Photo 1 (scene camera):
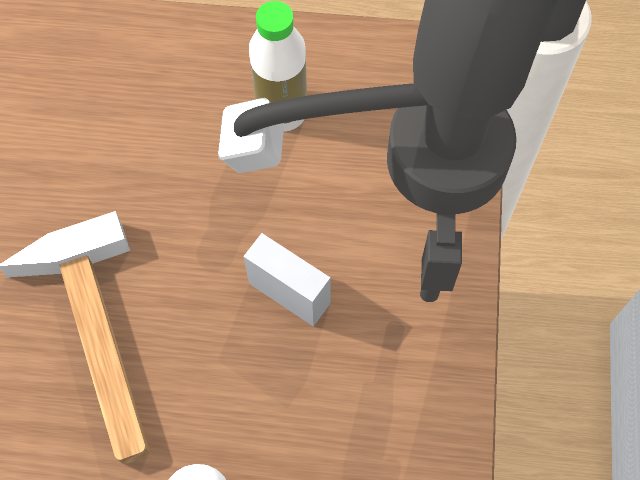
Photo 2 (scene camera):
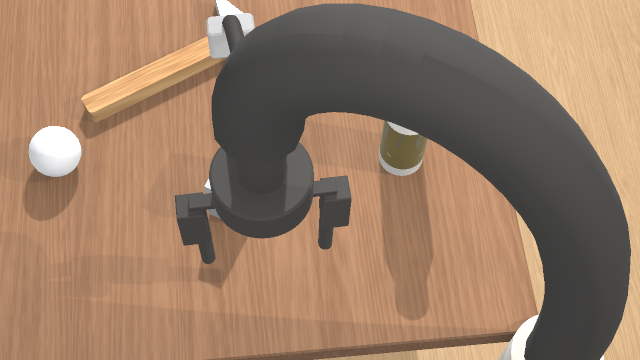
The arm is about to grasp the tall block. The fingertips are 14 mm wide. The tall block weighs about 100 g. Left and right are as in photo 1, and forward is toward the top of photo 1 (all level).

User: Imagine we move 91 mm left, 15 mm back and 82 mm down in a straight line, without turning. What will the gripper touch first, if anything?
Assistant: Nothing
